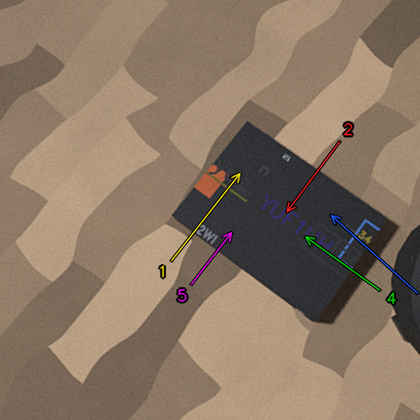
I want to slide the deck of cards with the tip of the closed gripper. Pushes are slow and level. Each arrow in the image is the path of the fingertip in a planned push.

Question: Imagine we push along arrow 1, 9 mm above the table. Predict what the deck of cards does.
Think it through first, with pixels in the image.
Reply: The push goes from (171, 260) to (239, 173).
In the image, it goes mostly up.
The center of mass is at (279, 220).
The push's line passes left of the center of mass.
Pushing up, left of the center of mass, turns it clockwise.
Answer: It slides, and turns clockwise by about 40° (seen from above).
